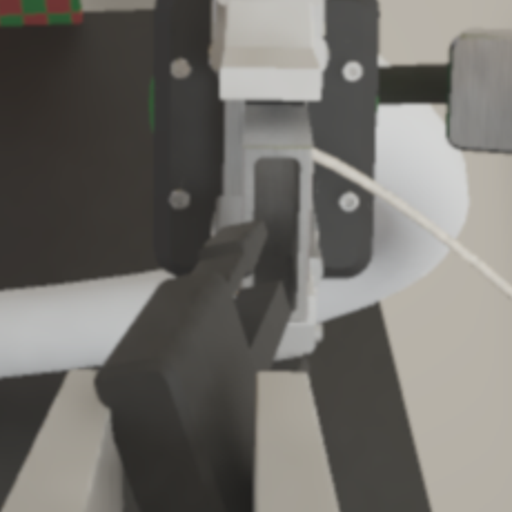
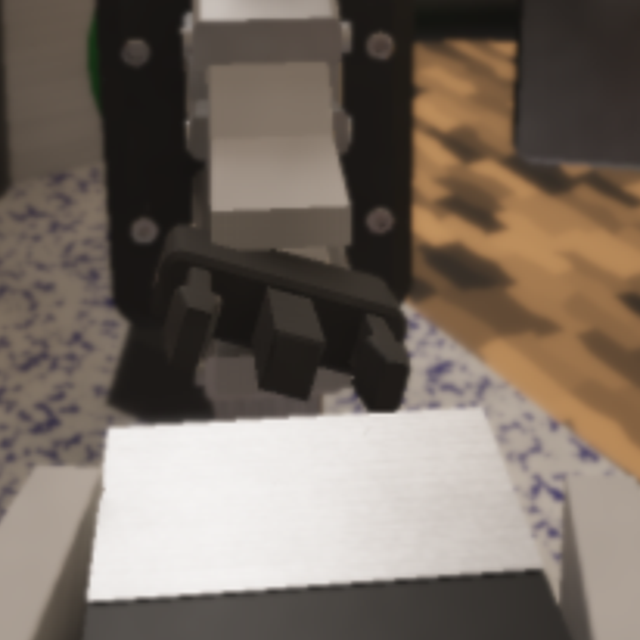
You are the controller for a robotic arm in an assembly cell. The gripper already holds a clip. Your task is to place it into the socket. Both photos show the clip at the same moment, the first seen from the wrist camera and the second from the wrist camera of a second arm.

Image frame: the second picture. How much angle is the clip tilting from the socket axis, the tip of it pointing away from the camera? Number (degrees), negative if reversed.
-12
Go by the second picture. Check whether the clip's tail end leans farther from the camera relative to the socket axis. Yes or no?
Yes
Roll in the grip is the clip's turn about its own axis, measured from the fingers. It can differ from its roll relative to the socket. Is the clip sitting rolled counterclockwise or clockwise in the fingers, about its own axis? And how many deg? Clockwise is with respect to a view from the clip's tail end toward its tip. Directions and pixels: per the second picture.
Counterclockwise, 18 degrees
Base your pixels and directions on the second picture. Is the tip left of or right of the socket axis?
Right
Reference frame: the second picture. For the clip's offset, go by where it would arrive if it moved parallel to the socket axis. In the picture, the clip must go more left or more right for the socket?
More left
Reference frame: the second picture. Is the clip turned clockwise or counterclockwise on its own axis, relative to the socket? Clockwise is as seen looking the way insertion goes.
Counterclockwise
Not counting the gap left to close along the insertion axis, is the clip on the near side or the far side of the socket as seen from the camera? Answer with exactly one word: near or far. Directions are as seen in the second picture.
far
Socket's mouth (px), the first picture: (276, 237)
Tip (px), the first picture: (265, 300)
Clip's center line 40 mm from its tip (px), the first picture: (194, 455)
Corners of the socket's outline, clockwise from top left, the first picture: (253, 156), (301, 157), (297, 314), (251, 313)
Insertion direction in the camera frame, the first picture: [-0.01, -0.28, 0.96]
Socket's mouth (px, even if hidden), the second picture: (299, 475)
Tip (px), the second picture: (292, 366)
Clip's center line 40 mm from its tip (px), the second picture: (275, 294)
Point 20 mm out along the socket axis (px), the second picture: (286, 375)
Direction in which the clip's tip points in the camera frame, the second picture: [0.12, 0.07, -0.99]
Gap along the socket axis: 25.9 mm
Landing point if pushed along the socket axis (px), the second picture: (309, 493)
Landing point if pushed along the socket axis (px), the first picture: (264, 232)
